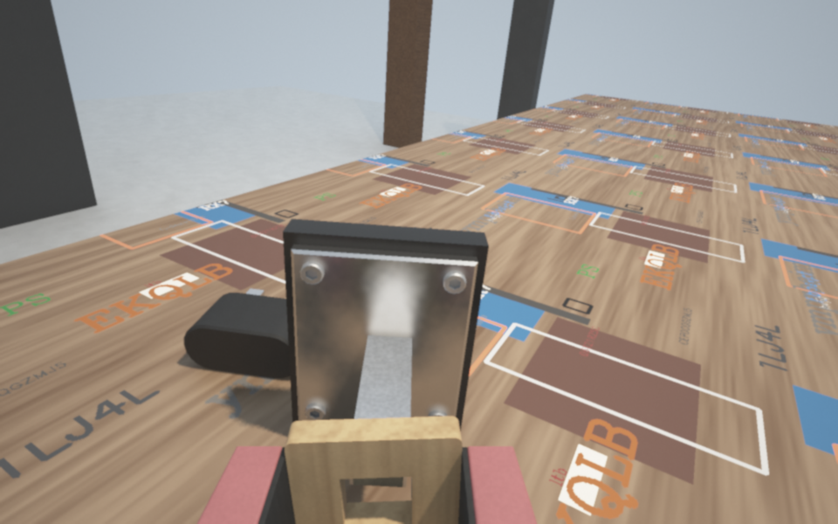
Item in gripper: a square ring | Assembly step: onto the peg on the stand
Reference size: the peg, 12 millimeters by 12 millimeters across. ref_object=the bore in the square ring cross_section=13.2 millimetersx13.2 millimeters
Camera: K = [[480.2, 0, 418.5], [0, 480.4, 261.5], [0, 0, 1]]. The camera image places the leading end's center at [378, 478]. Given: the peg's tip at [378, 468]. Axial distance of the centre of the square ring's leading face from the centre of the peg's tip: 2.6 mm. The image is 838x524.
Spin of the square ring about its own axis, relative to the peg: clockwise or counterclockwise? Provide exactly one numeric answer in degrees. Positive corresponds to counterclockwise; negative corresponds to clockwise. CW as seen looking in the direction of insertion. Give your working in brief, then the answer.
Across its leading end, its midline runs from [298, 481] to [456, 475]
Matched to the peg, that would run from [298, 476] to [455, 479]
So it's rolled about 4° counterclockwise
Answer: 4

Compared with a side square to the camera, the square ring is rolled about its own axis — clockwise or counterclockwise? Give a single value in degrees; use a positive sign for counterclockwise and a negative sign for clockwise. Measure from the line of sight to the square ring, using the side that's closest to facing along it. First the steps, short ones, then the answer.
Across its leading end, its midline runs from [298, 481] to [456, 475]
Square to the camera, that would run from [298, 477] to [455, 479]
So it's rolled about 4° counterclockwise
Answer: 4

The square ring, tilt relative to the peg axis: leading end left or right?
Left

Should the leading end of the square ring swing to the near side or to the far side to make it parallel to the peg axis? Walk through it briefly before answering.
If it were straight, the square ring would be seen about 50° from end-on
It's seen about 49° from end-on
Its tail end leans 50 - 49 = 1° to the near side, so its leading end points to the far side
Answer: Near side

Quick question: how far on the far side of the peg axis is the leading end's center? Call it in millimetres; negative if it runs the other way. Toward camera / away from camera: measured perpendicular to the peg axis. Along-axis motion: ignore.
-0.3

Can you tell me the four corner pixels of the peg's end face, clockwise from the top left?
[353, 448], [405, 451], [402, 487], [353, 484]

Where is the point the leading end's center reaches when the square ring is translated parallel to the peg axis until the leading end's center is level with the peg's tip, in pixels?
[378, 467]

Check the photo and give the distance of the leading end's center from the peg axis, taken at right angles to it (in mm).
0.3
